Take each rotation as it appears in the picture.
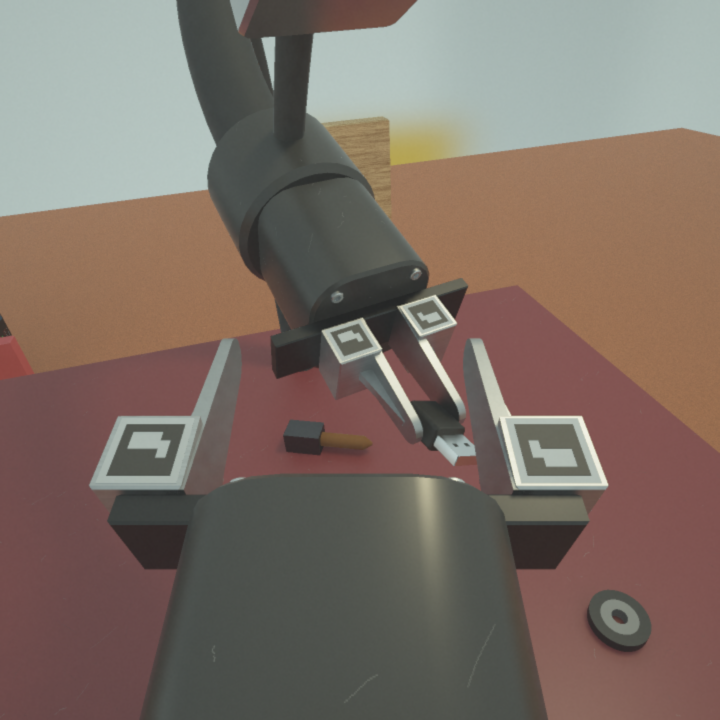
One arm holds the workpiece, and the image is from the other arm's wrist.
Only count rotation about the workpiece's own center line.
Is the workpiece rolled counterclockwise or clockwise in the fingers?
Clockwise
